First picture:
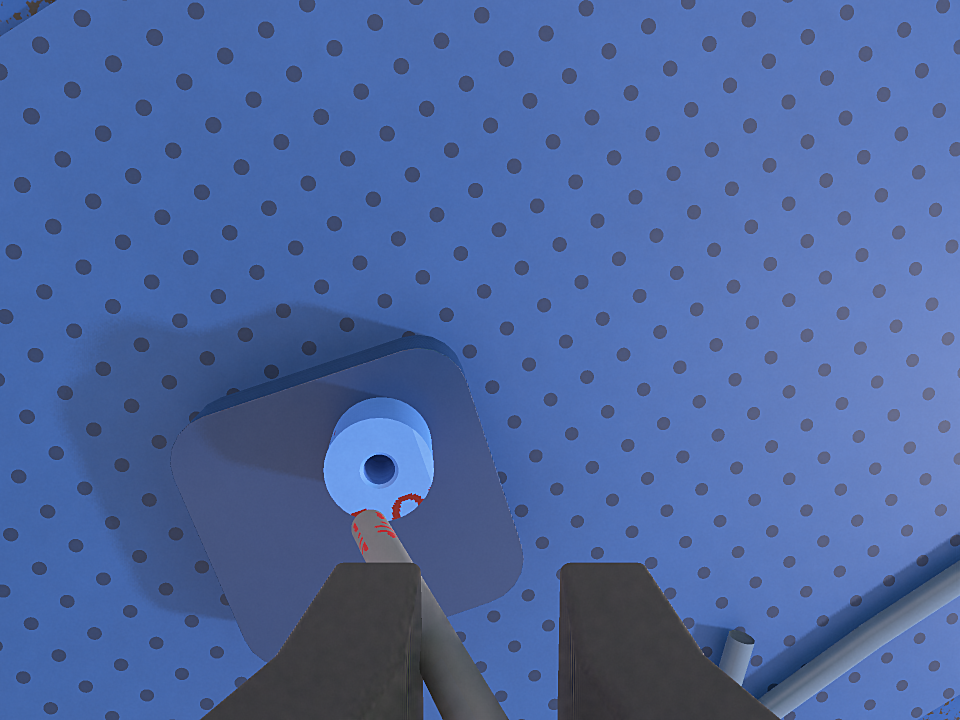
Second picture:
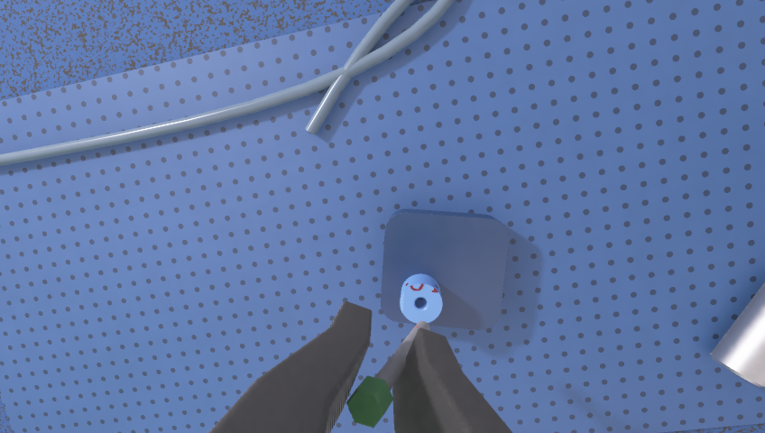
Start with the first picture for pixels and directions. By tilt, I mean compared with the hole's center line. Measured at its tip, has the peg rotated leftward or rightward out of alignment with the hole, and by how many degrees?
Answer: Leftward, 15°
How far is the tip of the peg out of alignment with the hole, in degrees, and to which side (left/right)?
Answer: 15 degrees, left
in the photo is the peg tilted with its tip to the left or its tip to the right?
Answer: left
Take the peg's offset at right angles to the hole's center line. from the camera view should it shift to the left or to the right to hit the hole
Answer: to the right
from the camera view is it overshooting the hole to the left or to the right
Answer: to the left
